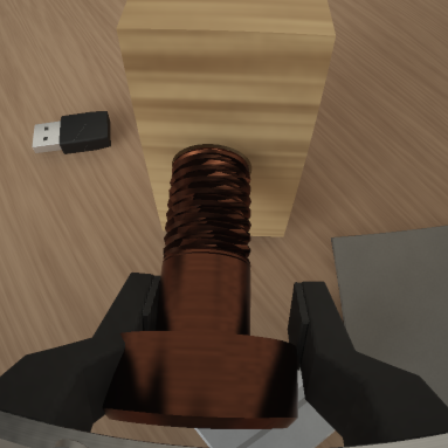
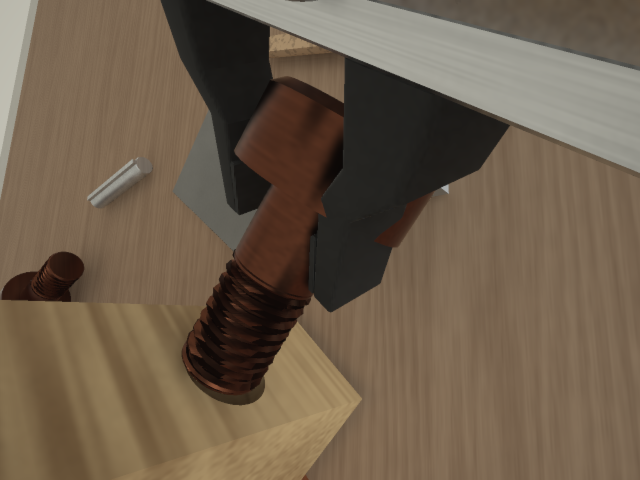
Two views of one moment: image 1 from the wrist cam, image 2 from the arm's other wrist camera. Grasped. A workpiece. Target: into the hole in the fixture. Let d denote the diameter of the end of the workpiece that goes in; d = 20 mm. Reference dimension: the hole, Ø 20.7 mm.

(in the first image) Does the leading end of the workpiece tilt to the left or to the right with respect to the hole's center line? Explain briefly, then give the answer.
Leading end at [211, 168]
50 mm back along its center line: [200, 373]
If it were straight, that would be at [193, 373]
The difference has a component of 7.2 px to the right
At about 5.07 px/mm, that's 7.2 / 5.07 = 1.4 mm
Its back end leans asin(1.4 / 50) = 2° that way, so its leading end points to the left
Answer: Left

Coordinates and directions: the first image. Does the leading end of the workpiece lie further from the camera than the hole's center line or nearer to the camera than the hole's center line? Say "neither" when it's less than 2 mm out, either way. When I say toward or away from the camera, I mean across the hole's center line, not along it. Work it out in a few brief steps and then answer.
The first image: leading end at [211, 168], hole at [211, 168]
The second image: leading end at [221, 364], hole at [226, 369]
Let g be the gap along the axis, d the offset away from the first image's camera, and s the offset to the right in the first image
s ≈ -0.2 mm
In the first image it looks 0.1 mm out along the axis: 0.83 g + 0.56 d = 0.1
In the second image it looks -1.7 mm across the axis (right is positive): 0.67 d - 0.74 s = -1.7
Solving: g = 2.0 mm, d = -2.8 mm
Answer: Nearer
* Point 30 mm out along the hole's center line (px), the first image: [202, 278]
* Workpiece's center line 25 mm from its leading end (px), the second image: [272, 276]
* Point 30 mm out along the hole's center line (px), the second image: [289, 267]
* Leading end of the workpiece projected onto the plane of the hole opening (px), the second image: [217, 370]
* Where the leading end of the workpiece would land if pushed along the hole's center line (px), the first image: [211, 162]

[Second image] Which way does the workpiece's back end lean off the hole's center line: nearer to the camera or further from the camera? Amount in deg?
1° further

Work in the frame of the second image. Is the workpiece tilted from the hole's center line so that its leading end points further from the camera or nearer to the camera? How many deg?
1° nearer

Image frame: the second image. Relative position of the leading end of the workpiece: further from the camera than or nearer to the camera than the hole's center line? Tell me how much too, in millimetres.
2.1 mm nearer
